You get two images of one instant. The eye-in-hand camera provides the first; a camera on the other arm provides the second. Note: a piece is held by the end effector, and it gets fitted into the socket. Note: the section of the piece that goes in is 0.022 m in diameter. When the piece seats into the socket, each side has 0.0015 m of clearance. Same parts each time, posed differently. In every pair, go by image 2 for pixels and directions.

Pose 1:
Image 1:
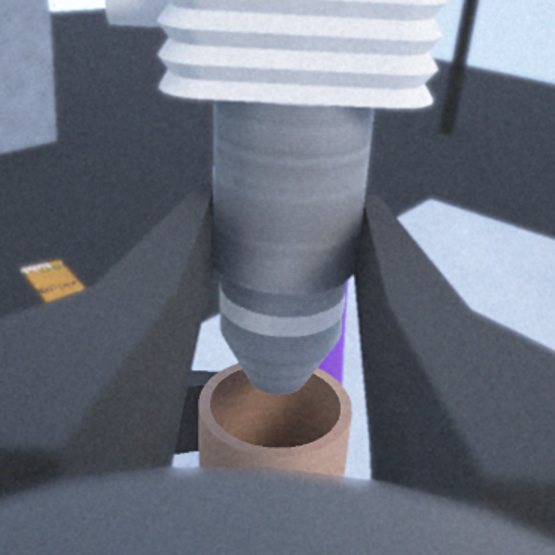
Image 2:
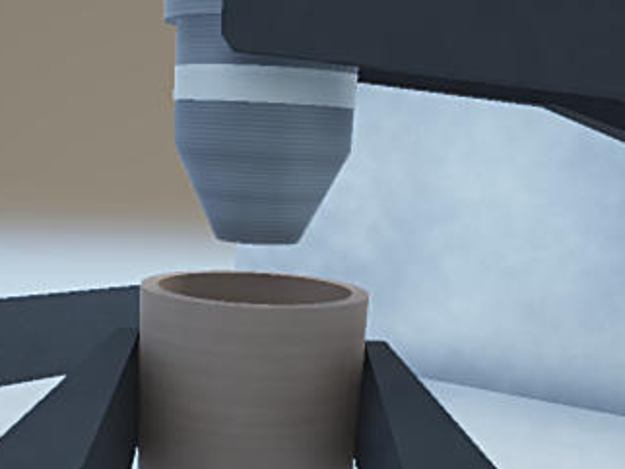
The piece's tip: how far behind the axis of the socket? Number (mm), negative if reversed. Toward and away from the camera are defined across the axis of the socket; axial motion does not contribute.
0

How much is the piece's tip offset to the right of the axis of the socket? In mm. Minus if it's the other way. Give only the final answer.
0

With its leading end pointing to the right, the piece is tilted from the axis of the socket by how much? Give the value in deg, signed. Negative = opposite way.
0

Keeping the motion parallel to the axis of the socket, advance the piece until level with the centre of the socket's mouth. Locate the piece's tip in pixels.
[254, 286]

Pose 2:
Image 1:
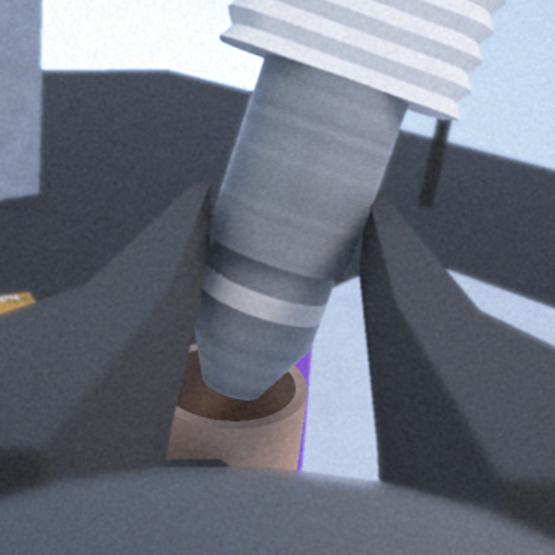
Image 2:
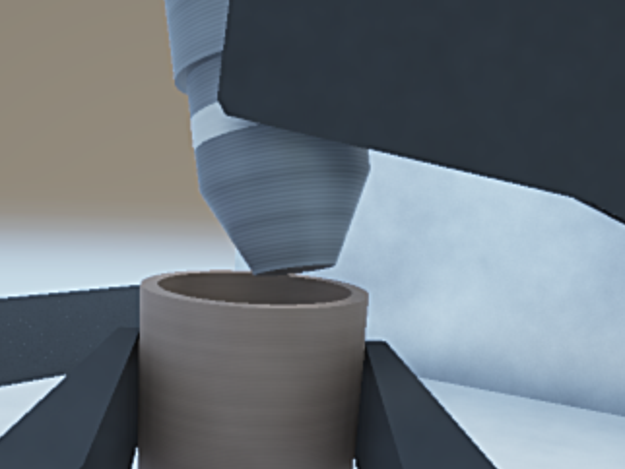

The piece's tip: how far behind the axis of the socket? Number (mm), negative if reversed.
+1

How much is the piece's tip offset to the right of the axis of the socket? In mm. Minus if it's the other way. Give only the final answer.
+5

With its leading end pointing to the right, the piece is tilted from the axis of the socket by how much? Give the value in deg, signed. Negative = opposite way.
+10

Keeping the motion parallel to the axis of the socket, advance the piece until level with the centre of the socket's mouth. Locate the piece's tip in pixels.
[293, 288]

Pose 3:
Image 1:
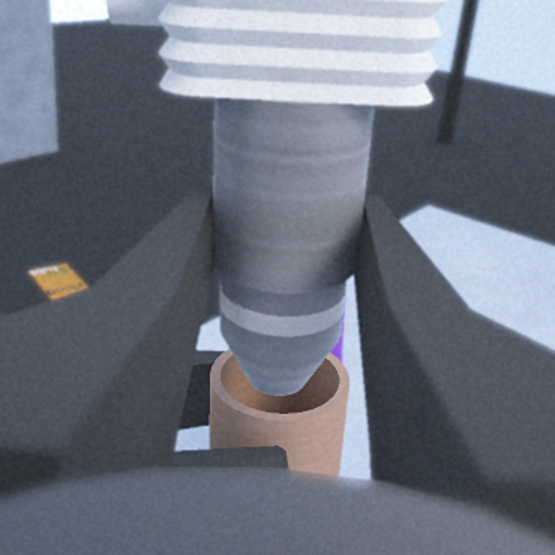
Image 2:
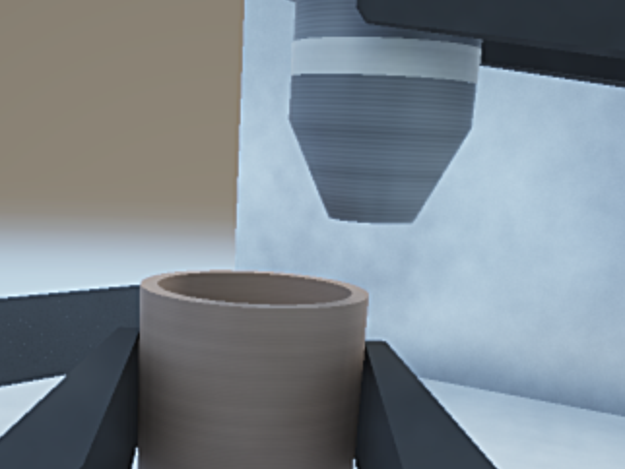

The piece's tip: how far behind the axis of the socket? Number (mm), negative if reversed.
0

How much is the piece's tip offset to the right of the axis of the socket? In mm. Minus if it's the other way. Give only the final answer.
+14

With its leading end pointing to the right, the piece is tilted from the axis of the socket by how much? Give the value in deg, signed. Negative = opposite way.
0

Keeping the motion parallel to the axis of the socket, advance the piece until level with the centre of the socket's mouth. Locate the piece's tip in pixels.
[364, 294]
